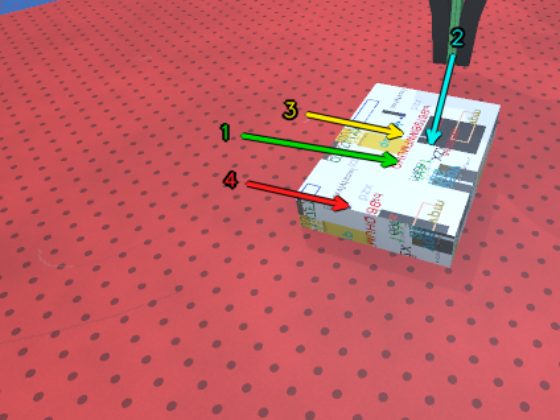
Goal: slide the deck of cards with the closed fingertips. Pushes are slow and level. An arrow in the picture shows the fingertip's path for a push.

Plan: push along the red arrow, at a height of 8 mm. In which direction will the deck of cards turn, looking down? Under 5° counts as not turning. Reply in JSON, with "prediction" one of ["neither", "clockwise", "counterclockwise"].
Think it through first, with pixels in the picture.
The push goes from (248, 183) to (345, 205).
In the picture, it goes mostly right.
The center of mass is at (407, 161).
The push's line passes below the center of mass.
Pushing right, below the center of mass, turns it counterclockwise.
Answer: {"prediction": "counterclockwise"}
